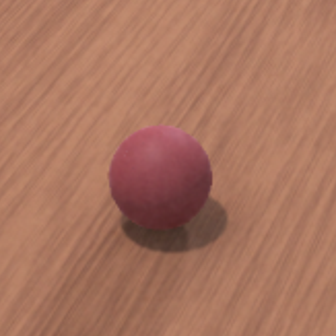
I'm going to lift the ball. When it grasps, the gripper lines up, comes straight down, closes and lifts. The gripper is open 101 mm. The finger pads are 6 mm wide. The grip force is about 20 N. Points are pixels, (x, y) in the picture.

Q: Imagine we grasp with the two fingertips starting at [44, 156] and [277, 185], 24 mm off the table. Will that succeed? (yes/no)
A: yes
